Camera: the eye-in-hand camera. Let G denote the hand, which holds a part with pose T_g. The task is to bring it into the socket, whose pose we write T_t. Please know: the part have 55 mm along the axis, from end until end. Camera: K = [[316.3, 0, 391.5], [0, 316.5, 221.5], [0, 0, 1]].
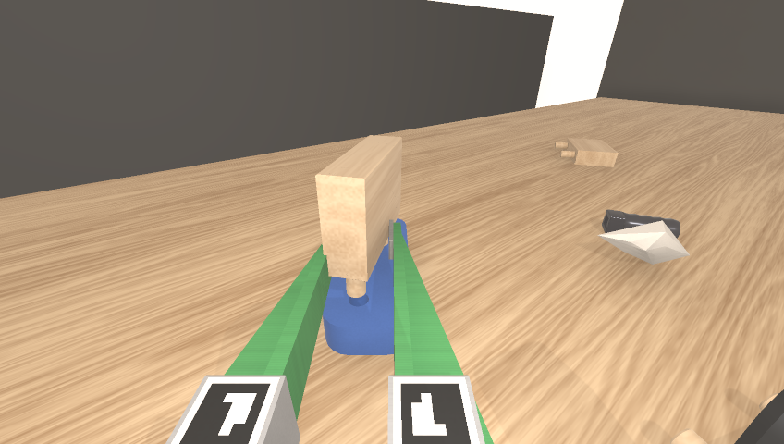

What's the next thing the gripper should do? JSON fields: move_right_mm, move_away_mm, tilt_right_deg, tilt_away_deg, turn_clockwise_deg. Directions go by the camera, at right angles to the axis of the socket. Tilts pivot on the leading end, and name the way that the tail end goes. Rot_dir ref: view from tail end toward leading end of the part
{"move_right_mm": -3.9, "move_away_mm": 5.3, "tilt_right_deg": -1, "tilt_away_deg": -1, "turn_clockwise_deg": -13}
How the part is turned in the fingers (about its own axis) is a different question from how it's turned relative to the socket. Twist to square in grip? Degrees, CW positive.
-13°
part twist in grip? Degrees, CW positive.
+13°
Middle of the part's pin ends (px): [370, 264]
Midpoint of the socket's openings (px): [362, 271]
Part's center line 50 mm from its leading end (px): [367, 163]
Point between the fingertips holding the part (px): [366, 228]
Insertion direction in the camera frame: [0.00, 0.88, 0.47]
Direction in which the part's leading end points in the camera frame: [-0.01, 0.89, 0.46]
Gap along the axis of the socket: 7.5 mm
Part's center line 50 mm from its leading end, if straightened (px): [366, 164]
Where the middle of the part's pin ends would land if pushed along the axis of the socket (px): [370, 277]
